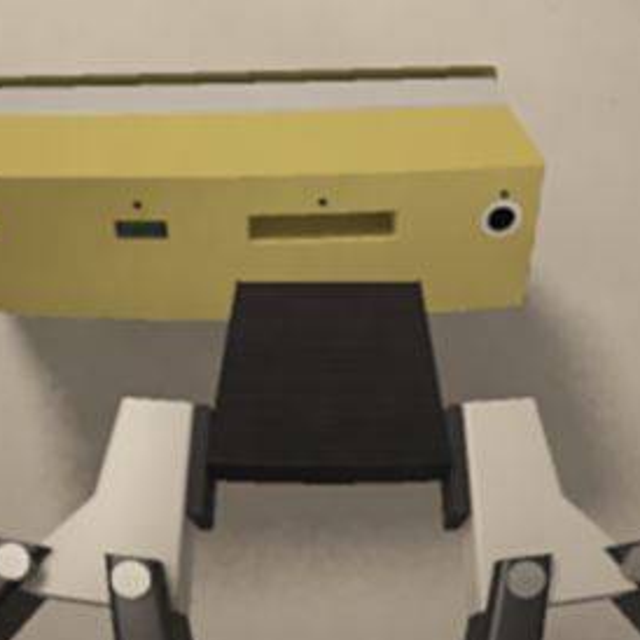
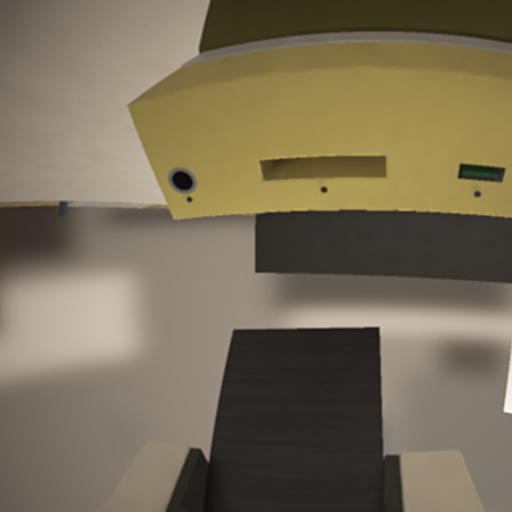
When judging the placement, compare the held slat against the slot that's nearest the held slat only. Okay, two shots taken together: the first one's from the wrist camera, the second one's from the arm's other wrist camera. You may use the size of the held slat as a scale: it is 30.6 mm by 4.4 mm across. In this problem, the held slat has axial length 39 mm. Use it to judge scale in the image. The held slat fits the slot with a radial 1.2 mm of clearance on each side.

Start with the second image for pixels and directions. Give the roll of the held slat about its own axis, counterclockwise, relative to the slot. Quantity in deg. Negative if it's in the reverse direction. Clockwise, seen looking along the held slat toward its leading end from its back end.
0
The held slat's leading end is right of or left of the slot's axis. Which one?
right
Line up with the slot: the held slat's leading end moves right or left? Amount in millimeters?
4.8 mm left
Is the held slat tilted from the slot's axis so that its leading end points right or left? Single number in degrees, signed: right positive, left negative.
-3
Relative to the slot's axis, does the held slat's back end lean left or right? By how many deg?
3 degrees right
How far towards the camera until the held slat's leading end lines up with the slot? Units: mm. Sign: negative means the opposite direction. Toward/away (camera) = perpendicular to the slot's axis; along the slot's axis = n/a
12.9
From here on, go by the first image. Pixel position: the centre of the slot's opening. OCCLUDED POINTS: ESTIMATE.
(322, 227)
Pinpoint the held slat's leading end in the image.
(328, 291)
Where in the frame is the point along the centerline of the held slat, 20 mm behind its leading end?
(328, 373)
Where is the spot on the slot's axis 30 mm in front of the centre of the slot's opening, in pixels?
(329, 312)
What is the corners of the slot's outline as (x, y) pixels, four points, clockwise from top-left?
(248, 216), (396, 212), (395, 237), (249, 241)
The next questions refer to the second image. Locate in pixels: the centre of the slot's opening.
(321, 168)
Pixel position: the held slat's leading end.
(305, 333)
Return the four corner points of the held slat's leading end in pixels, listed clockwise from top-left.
(233, 328), (380, 325), (379, 337), (239, 339)
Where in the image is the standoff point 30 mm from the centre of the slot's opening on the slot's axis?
(299, 246)
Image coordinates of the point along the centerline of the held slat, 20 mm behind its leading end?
(297, 426)
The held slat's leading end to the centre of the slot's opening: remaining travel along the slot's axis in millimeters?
41.3 mm
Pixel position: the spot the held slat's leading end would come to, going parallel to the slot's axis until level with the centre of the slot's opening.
(329, 209)
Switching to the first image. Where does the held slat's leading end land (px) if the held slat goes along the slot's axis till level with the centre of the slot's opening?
(318, 173)
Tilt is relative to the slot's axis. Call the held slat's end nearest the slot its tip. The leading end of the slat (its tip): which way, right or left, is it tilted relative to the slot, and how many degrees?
Right, 3°
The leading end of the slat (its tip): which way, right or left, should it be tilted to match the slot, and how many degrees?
Left, 3°
